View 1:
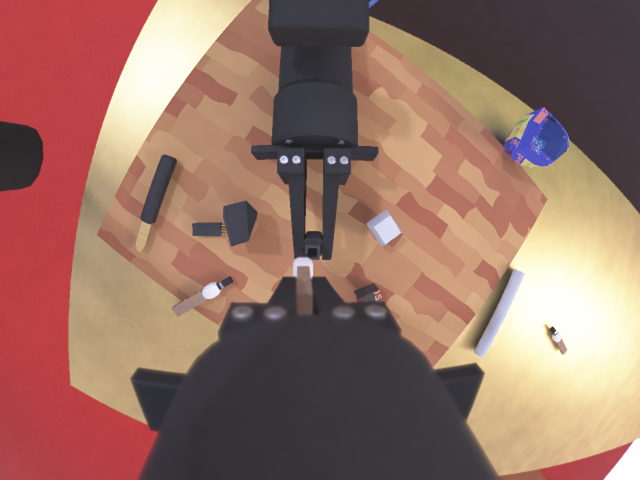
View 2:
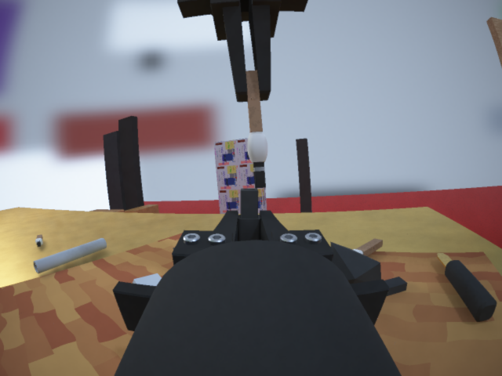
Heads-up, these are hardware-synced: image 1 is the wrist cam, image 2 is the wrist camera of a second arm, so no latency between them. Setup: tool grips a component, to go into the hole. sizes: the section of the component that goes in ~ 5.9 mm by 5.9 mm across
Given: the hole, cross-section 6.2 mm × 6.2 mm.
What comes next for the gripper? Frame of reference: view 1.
Tilt the component's rear end 4° left and 3° up in the image, pivoting on its leading end. Shift the component 6.3 mm right and 3.2 mm up in the image. Then slide it straight in.

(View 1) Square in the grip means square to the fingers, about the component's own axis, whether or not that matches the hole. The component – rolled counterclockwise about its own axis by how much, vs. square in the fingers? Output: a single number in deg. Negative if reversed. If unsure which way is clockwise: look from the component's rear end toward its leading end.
0

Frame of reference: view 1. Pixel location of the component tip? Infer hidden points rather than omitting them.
(302, 257)

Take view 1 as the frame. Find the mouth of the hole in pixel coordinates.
(312, 252)

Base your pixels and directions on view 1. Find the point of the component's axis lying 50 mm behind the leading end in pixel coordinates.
(303, 289)

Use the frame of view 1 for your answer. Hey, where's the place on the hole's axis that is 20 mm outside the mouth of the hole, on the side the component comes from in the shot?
(311, 261)

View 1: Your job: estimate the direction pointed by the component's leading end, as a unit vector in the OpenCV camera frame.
[-0.04, -0.23, 0.97]

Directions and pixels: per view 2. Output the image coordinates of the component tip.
(260, 187)

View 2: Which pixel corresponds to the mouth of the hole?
(249, 189)

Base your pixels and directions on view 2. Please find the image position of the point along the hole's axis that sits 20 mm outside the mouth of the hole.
(249, 152)

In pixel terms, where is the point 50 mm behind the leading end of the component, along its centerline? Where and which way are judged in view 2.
(253, 100)

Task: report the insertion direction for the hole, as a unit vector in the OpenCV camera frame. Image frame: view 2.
[0.00, 1.00, 0.07]

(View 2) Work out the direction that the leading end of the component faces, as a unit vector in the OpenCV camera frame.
[0.07, 1.00, 0.02]

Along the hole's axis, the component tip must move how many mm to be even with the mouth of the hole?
0.4 mm

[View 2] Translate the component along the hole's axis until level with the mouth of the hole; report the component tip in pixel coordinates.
(260, 188)

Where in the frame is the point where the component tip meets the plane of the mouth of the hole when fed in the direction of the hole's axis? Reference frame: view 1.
(302, 257)
